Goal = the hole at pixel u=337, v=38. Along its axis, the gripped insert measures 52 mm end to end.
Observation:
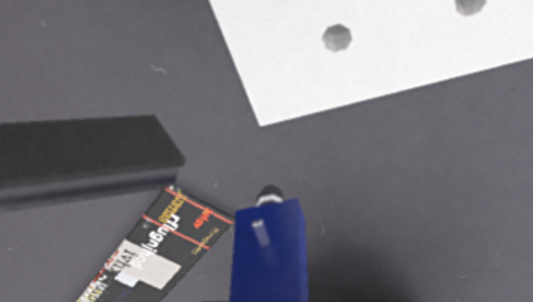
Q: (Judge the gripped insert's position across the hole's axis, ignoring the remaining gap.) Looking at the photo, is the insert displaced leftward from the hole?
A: Yes
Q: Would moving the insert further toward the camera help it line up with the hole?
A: Yes
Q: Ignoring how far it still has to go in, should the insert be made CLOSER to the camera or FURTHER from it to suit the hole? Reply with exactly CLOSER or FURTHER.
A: CLOSER
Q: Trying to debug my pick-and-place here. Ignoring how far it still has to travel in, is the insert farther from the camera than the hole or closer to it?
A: Farther
